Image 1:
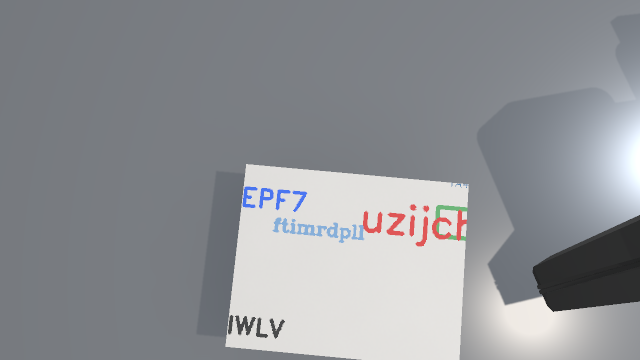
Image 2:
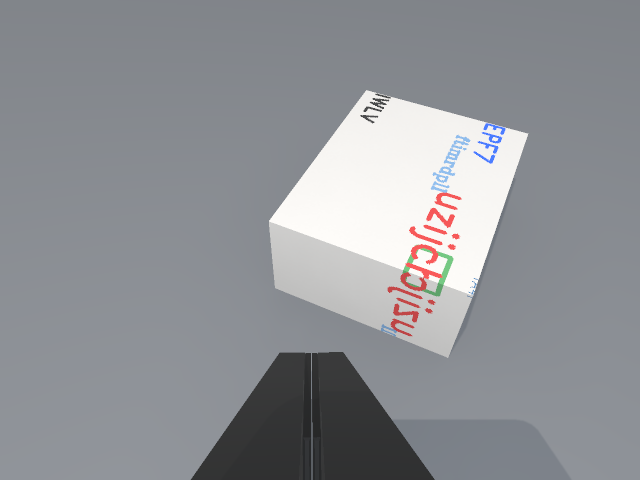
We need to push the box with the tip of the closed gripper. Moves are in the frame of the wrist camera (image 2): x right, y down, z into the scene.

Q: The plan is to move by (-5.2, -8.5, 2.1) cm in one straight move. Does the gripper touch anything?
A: No
